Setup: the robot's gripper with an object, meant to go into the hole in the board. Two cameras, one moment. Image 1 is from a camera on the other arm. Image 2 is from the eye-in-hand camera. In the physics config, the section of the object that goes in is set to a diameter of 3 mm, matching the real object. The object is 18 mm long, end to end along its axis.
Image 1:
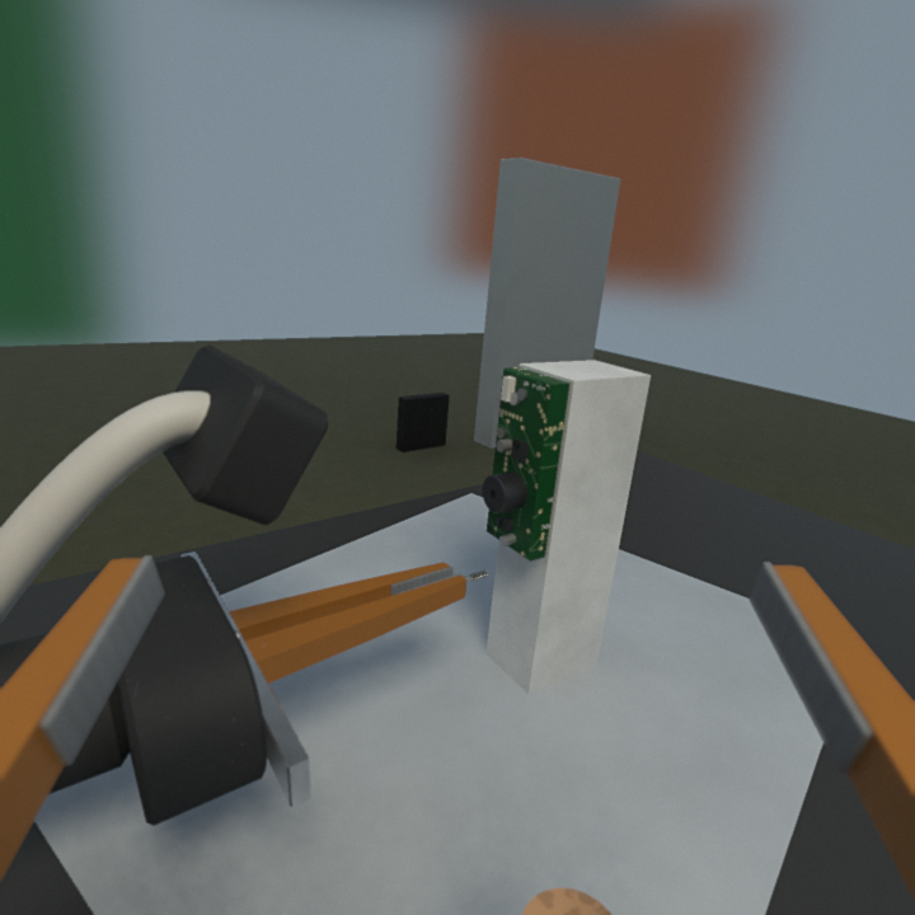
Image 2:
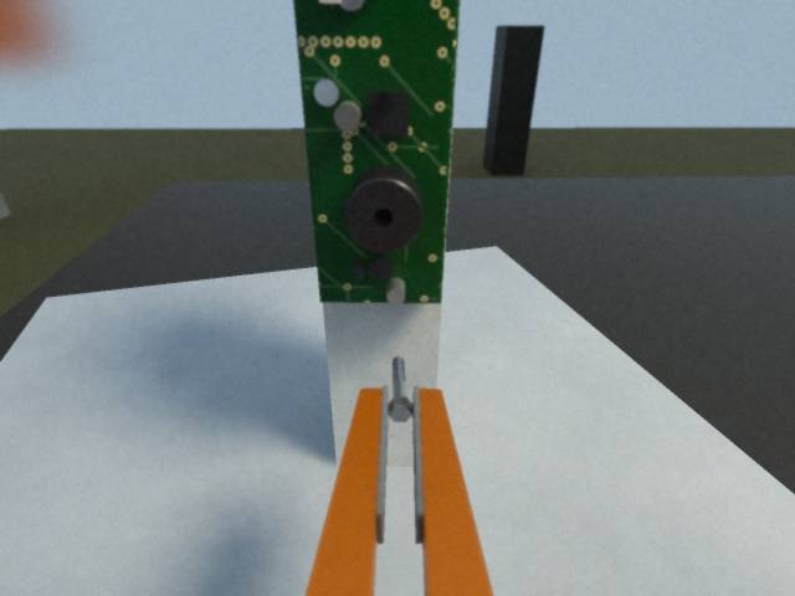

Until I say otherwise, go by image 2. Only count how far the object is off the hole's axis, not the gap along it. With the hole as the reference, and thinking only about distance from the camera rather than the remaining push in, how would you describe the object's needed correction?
Closer to the camera

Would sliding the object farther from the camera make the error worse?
Yes

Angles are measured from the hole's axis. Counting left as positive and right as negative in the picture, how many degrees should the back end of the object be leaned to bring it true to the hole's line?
2°

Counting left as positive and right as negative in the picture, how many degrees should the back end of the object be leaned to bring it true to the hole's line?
2°
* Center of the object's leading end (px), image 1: [485, 573]
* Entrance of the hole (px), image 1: [493, 494]
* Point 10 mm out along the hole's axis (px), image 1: [473, 498]
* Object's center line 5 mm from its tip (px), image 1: [476, 576]
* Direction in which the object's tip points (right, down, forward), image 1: [0.80, -0.13, 0.58]
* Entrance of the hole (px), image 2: [383, 217]
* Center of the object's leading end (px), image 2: [398, 361]
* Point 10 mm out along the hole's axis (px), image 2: [381, 235]
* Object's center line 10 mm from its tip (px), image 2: [399, 388]
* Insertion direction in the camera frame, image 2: [0.00, -0.51, 0.86]
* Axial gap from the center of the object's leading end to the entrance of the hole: 2 mm
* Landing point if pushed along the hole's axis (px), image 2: [398, 356]
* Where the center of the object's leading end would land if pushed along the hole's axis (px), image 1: [489, 572]
